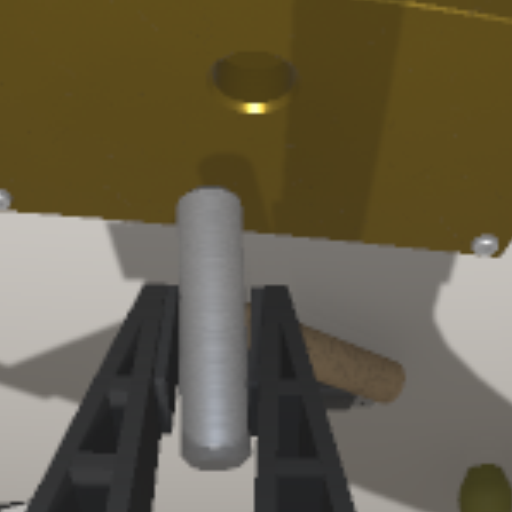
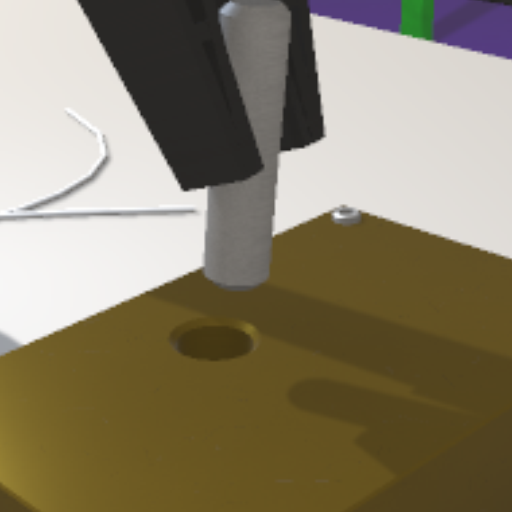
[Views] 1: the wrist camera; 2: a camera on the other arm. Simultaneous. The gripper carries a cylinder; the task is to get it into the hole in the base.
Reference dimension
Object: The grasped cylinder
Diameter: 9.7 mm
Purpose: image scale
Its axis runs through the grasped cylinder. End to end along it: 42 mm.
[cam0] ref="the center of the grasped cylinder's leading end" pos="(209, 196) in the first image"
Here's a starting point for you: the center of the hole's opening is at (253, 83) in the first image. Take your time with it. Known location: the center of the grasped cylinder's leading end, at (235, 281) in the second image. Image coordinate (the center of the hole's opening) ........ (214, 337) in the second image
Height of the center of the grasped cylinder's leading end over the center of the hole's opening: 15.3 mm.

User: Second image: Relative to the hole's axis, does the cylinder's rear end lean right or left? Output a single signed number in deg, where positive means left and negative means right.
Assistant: -5

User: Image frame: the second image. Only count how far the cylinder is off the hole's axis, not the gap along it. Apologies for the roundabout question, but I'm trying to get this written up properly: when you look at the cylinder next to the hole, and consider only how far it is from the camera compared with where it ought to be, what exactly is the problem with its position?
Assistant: It's too close to the camera

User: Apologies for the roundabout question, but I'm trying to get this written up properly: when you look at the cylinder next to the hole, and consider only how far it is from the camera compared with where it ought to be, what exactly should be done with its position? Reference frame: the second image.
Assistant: Move it farther from the camera
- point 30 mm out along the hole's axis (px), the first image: (247, 249)
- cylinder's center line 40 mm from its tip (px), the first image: (216, 451)
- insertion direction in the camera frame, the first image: [0.03, -0.89, 0.45]
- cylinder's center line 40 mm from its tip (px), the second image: (255, 15)
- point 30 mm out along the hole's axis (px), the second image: (209, 164)
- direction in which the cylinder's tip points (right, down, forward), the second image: [-0.01, 0.93, 0.37]
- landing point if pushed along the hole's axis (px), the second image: (237, 370)
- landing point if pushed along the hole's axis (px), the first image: (214, 119)

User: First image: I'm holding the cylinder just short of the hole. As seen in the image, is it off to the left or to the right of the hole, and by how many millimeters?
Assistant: To the left, 5.9 mm

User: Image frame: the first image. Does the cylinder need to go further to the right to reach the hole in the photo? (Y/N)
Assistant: Y
